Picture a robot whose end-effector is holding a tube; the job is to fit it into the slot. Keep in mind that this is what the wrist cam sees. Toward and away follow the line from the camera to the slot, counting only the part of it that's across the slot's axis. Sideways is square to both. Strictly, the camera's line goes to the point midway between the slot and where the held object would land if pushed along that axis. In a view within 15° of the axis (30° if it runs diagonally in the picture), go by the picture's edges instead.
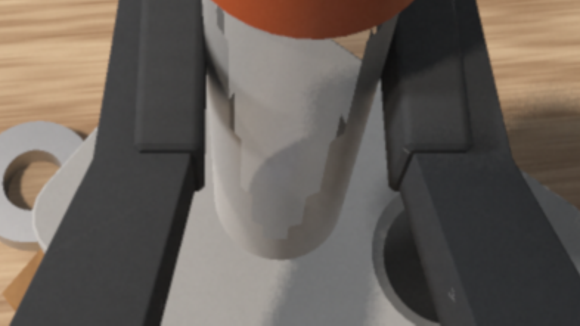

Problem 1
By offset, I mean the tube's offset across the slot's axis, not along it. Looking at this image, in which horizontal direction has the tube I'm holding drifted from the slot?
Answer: To the left.
